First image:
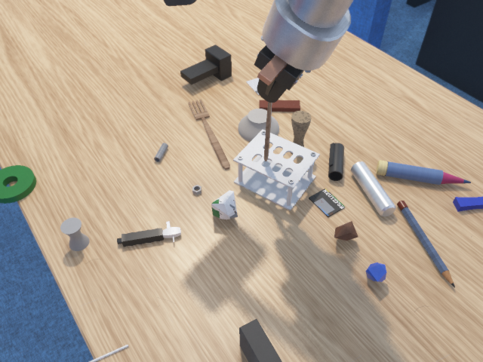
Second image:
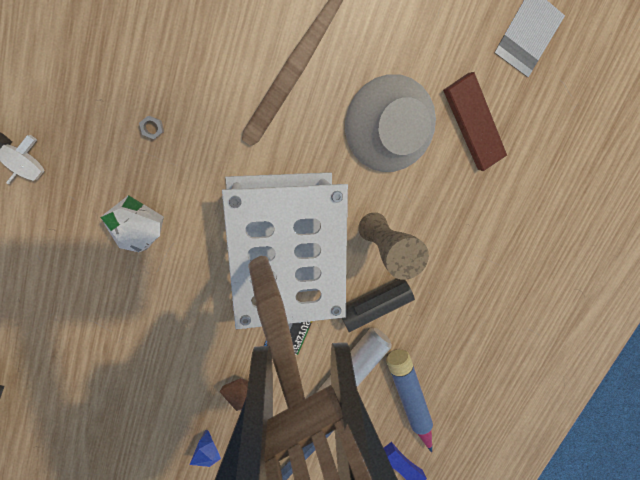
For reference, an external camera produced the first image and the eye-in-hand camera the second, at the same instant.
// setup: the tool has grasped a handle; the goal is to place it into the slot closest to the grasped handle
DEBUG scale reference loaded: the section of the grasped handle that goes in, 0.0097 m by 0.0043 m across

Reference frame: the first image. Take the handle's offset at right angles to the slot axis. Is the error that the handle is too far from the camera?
No
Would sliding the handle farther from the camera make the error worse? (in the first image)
No
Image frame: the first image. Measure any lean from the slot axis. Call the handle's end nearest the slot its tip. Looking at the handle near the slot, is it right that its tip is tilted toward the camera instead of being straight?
Yes
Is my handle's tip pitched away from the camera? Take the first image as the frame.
No.
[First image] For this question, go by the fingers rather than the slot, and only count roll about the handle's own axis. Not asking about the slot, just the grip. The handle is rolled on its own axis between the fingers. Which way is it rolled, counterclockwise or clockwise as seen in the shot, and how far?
Counterclockwise, 23°
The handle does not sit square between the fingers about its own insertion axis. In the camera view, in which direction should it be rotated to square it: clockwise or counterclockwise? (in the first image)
Clockwise
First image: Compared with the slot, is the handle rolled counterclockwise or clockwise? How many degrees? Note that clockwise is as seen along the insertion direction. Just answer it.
counterclockwise, 23°
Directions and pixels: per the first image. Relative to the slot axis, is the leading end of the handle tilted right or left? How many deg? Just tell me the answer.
left, 1°
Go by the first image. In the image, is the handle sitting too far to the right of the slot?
No
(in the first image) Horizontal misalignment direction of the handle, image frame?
left
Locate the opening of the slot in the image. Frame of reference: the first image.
(266, 162)
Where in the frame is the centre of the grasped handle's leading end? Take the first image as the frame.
(266, 159)
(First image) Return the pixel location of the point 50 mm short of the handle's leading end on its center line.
(268, 120)
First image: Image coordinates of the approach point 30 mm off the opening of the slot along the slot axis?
(268, 141)
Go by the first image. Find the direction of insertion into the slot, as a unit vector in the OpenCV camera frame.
[0.01, 0.67, 0.74]
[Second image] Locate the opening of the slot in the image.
(261, 254)
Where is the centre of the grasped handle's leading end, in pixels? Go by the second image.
(257, 259)
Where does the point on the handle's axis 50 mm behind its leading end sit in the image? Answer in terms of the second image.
(271, 310)
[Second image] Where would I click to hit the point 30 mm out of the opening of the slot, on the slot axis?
(264, 281)
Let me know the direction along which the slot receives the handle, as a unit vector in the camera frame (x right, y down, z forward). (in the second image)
[-0.19, -0.33, 0.93]
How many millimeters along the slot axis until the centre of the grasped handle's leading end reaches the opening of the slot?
6 mm
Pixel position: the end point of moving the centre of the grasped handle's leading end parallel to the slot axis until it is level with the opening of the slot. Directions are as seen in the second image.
(257, 254)
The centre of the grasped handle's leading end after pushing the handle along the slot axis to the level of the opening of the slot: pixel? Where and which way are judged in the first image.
(265, 163)
